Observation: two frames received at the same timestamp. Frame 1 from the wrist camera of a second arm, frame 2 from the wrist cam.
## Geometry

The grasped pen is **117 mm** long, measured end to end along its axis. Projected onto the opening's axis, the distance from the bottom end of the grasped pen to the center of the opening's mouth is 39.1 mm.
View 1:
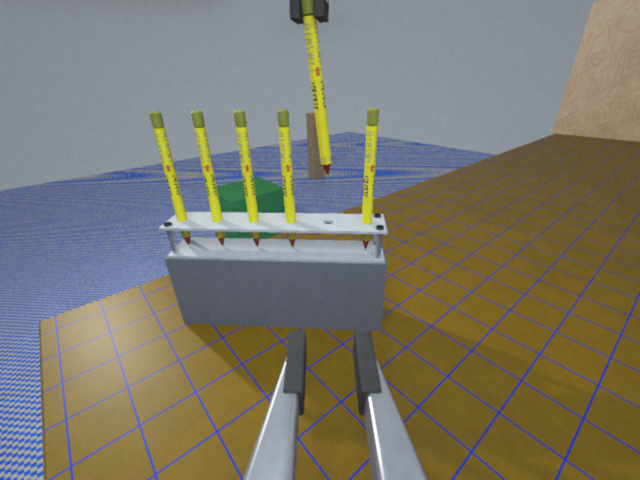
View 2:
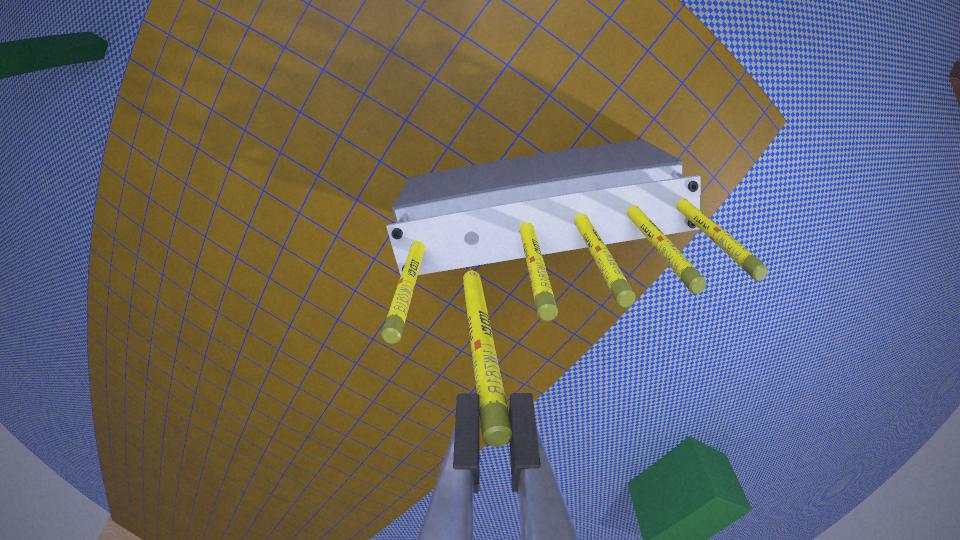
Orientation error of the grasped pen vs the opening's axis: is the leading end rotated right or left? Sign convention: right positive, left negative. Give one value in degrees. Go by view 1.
6
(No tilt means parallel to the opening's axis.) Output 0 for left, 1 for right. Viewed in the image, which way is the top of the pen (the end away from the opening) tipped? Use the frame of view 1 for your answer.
0
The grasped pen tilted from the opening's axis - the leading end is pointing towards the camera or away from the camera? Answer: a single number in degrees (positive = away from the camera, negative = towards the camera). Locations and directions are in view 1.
3
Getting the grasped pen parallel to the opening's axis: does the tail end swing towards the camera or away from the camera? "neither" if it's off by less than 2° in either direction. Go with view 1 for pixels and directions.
Away
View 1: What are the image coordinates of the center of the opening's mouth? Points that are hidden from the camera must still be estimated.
[328, 221]
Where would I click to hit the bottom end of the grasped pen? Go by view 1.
[328, 177]
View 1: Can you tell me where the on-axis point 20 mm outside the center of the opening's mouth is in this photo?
[328, 199]
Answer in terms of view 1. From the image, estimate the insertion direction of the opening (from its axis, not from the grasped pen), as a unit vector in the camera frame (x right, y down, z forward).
[0.02, 0.88, 0.47]
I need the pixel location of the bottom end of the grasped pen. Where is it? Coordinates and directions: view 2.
[470, 268]
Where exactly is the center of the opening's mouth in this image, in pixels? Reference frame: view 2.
[471, 238]
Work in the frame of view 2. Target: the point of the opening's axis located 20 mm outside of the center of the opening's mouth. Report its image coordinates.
[470, 252]
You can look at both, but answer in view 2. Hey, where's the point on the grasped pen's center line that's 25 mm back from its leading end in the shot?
[473, 290]
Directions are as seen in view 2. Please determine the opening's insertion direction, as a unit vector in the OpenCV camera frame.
[0.00, -0.46, 0.89]
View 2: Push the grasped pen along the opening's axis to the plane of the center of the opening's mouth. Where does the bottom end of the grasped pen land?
[471, 238]
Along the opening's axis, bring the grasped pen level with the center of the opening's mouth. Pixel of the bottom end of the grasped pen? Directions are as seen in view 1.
[328, 221]
